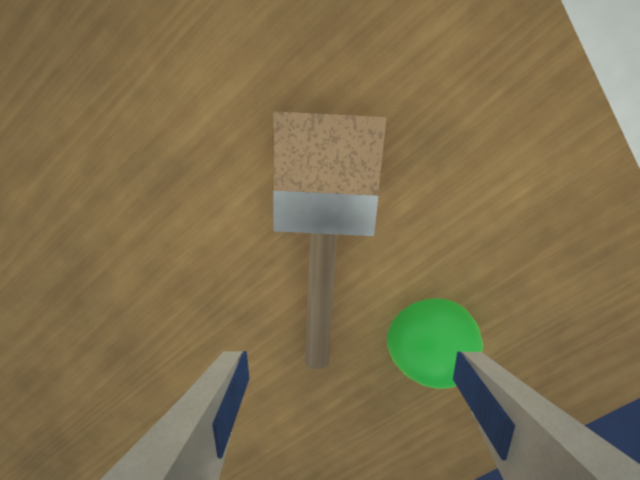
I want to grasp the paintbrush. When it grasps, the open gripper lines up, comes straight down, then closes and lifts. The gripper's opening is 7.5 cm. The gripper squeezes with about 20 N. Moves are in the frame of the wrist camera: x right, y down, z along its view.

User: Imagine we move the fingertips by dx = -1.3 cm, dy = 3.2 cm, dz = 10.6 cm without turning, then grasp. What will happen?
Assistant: It's held firmly, and lifts cleanly.

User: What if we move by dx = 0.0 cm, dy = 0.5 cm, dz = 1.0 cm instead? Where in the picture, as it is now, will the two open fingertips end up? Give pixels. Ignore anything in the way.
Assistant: (255, 364) and (441, 364)

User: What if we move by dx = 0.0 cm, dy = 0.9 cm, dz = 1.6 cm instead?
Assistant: (258, 368) and (435, 368)

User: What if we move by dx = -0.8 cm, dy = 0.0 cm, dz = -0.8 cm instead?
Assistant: (219, 375) and (443, 376)

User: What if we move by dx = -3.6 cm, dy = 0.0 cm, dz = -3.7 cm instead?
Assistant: (41, 444) and (376, 446)
